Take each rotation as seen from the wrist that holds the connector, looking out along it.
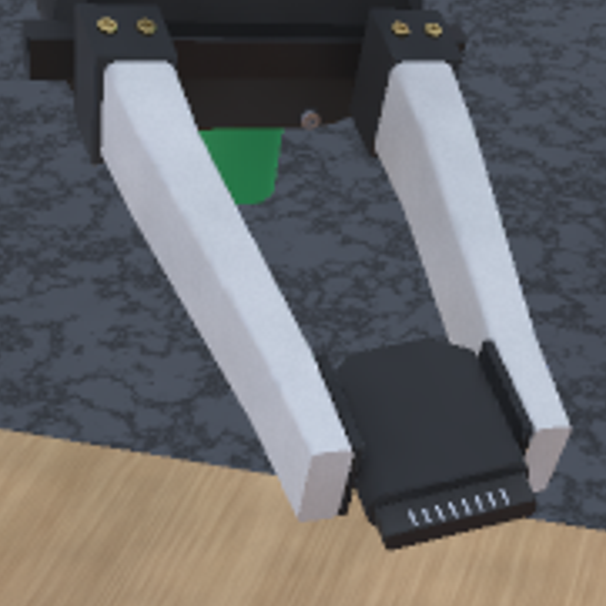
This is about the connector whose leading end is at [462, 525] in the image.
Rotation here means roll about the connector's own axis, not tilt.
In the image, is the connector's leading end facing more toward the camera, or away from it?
toward
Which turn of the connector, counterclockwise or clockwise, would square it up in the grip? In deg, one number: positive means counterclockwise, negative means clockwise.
10.0
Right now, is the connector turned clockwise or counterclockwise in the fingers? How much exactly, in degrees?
clockwise, 10.0°
